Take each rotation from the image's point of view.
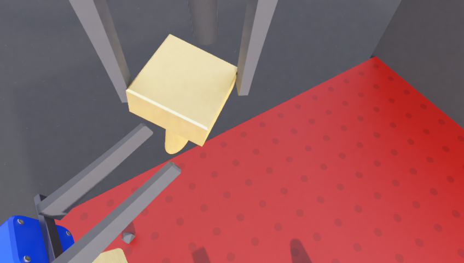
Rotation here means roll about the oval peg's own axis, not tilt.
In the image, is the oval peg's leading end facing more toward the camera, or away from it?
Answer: away
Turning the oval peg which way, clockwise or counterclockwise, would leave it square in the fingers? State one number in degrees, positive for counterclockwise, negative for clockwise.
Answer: +30.5
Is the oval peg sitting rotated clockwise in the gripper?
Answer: yes
